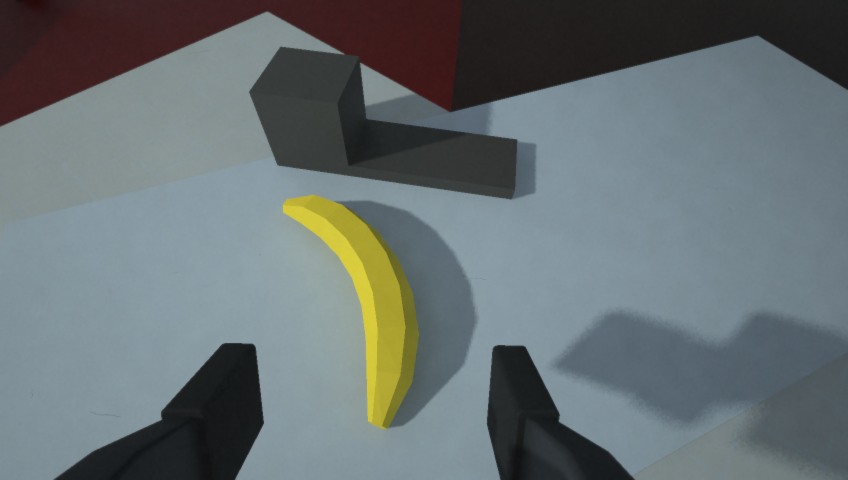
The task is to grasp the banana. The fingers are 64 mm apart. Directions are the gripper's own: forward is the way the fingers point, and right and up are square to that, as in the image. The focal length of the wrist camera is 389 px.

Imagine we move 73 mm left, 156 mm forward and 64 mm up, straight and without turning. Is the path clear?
No.

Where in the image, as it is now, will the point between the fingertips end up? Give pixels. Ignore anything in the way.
(280, 137)

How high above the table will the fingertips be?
28 mm

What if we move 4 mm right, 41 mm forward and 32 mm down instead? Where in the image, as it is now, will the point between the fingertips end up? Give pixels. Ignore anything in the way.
(396, 389)

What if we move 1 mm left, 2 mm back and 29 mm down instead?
(372, 475)
